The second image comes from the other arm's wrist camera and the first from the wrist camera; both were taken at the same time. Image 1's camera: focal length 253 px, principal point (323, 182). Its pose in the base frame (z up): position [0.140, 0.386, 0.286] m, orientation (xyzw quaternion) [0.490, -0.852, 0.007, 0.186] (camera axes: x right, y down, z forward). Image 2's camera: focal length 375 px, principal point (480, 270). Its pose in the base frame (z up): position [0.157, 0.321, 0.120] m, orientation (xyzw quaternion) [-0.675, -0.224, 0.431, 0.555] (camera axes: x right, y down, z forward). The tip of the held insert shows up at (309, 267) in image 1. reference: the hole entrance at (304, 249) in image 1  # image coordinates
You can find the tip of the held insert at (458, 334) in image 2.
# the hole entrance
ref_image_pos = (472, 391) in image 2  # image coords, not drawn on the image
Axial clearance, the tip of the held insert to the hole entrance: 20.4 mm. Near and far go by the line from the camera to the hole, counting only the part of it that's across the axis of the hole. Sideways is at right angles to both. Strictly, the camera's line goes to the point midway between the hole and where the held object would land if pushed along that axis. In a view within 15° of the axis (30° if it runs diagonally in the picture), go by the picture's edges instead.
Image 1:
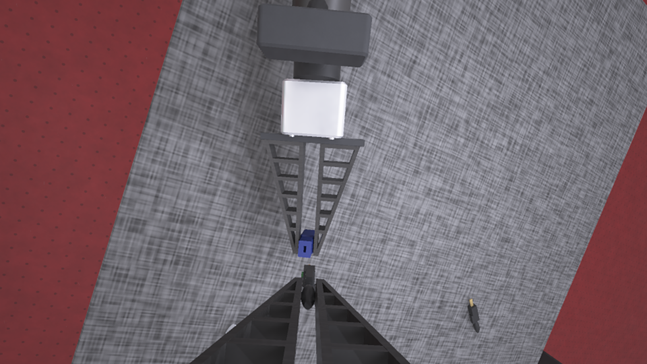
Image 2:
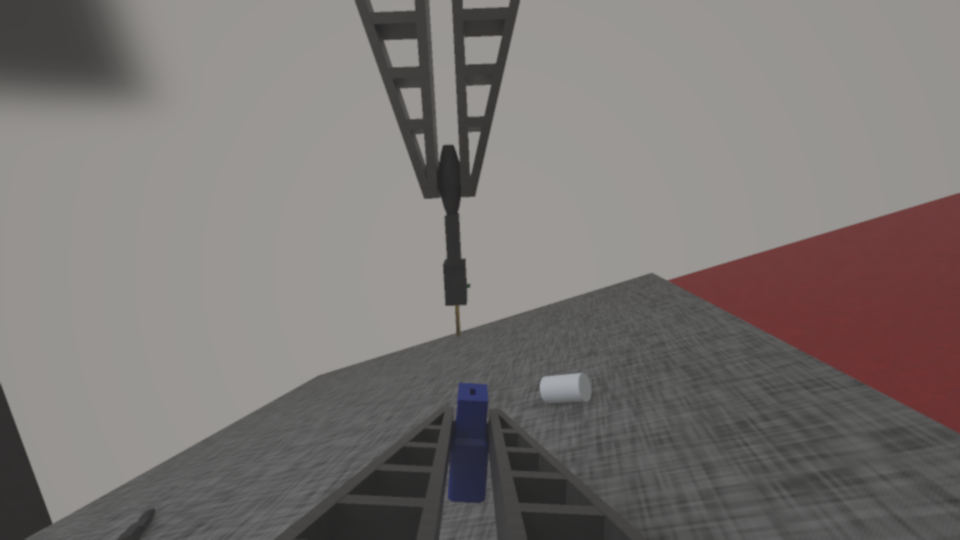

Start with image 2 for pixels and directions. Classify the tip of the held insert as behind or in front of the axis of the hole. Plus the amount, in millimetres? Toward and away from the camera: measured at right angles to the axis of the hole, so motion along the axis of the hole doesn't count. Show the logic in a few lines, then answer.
Image 2: leading end at (458, 334), hole at (472, 391)
Image 1: leading end at (309, 267), hole at (304, 249)
Let g be the gap along the axis, d the offset away from image 2's camera, and s the offset to the right in image 2
s ≈ -7.1 mm
In image 2 it looks 22.0 mm out along the axis: 0.91 g + 0.42 d + 0.01 s = 22.0
In image 1 it looks 11.8 mm out along the axis: 0.32 g + 0.89 d + 0.32 s = 11.8
Solving: g = 20.3 mm, d = 8.5 mm
Answer: 8.5 mm behind
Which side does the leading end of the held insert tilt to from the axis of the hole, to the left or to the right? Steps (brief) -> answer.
Leading end at (458, 334)
50 mm back along its center line: (451, 211)
If it were straight, that would be at (465, 211)
The difference has a component of 13.2 px to the left
At about 2.57 px/mm, that's 13.2 / 2.57 = 5.1 mm
Its tail end leans asin(5.1 / 50) = 6° that way, so its leading end points to the right
Answer: right
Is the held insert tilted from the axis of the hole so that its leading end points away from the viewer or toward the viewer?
away
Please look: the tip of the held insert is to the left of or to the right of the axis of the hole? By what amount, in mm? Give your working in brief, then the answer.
Leading end at (458, 334), hole at (472, 391)
Gap along the axis ≈ 20.4 mm
Pushed straight in, it lands at (455, 381)
Its miss has a component of 17.6 px to the left
Scale that way ≈ 2.46 px/mm
Offset = 17.6 / 2.46 = 7.2 mm
Answer: 7.2 mm left
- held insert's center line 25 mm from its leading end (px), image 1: (308, 276)
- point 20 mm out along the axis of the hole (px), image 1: (301, 256)
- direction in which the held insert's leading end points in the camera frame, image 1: [-0.05, 0.06, 1.00]
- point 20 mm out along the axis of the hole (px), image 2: (476, 342)
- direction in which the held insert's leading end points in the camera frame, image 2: [0.04, 0.97, 0.22]
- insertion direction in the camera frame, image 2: [-0.06, 0.99, 0.12]
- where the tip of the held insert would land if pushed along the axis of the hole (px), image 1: (311, 259)
